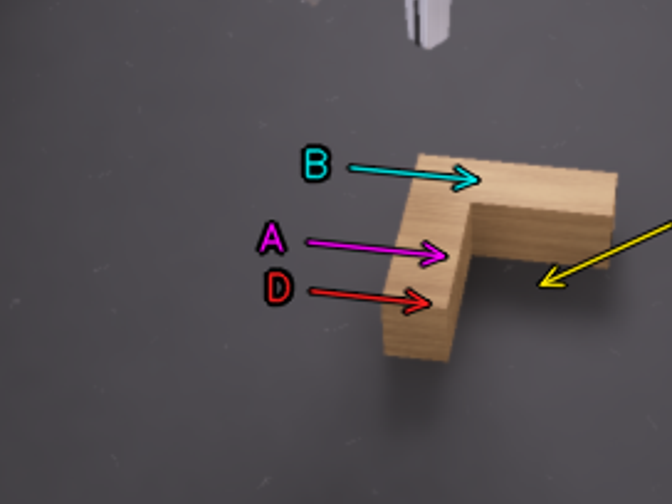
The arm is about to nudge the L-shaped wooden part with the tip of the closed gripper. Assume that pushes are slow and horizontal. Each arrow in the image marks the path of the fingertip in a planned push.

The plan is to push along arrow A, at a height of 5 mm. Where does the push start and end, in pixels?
From (308, 242) to (443, 256)

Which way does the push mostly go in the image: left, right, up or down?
right

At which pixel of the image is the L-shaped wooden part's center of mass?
(478, 238)

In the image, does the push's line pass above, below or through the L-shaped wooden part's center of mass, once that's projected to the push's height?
Through it

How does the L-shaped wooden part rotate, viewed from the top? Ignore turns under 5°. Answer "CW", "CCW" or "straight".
straight
